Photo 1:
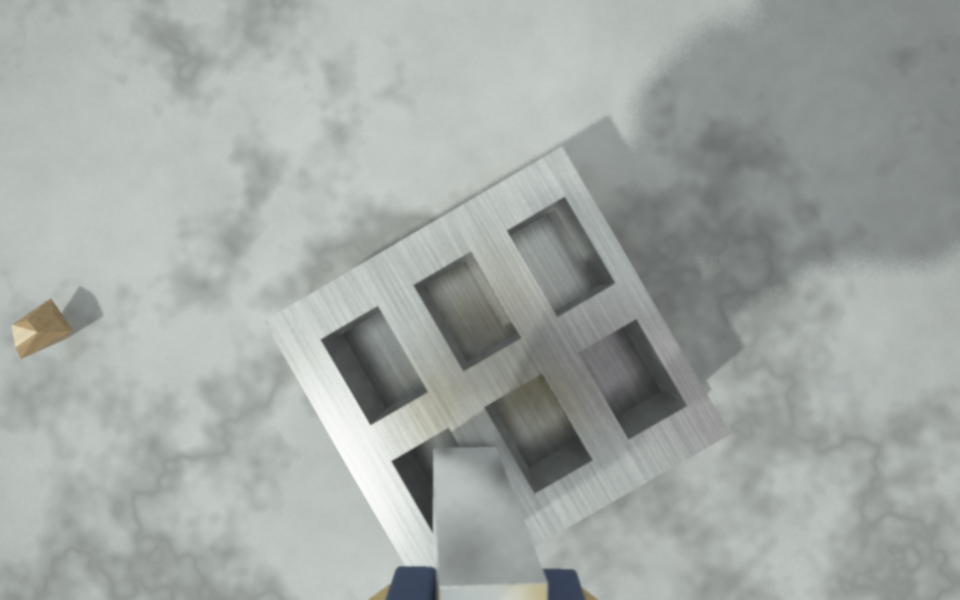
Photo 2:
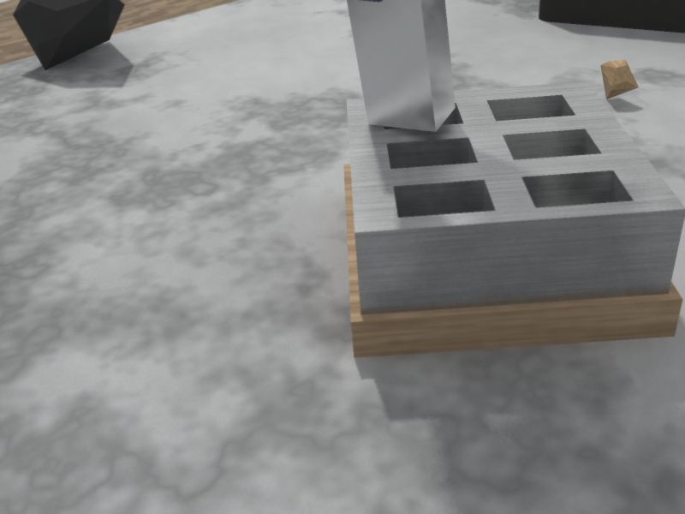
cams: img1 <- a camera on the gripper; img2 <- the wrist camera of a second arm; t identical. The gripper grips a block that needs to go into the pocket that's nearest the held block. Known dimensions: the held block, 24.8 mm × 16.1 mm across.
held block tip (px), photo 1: (464, 494)
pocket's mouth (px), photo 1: (444, 487)
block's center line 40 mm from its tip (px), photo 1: (478, 577)
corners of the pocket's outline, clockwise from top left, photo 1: (390, 461), (448, 427), (499, 514), (441, 547)
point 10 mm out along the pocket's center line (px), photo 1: (441, 501)
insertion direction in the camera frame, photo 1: [0.02, 0.00, 1.00]
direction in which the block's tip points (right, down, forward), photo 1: [-0.09, -0.06, 0.99]
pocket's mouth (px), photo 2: (421, 115)
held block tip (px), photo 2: (411, 116)
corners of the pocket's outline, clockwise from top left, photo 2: (381, 108), (455, 102), (463, 123), (384, 129)
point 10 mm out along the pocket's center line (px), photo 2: (420, 87)
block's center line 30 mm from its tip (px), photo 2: (400, 31)
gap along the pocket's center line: 1.7 mm
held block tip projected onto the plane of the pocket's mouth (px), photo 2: (411, 121)
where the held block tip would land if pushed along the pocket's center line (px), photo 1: (464, 491)
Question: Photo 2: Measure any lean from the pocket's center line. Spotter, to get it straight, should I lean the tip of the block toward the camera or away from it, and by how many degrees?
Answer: Toward the camera, 4°
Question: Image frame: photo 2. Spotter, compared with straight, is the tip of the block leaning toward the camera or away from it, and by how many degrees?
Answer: Away from the camera, 4°
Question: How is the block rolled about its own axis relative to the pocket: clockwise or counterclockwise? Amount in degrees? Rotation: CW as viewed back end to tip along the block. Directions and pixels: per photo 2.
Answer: clockwise, 31°
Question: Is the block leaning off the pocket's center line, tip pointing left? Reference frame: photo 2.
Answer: no
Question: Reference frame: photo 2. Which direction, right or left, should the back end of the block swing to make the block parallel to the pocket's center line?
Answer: right
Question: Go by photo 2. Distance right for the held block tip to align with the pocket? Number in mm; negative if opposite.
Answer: 3.2
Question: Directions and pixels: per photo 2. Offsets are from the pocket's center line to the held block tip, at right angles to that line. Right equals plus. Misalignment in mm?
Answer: -3.2 mm
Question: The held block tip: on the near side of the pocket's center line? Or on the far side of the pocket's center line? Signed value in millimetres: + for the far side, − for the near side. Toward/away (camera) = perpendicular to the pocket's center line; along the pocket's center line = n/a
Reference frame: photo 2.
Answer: -4.3
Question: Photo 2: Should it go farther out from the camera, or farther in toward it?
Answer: Farther out from the camera, 4.3 mm.
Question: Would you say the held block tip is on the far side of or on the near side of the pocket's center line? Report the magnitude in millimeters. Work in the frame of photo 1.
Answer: far side, 0.2 mm
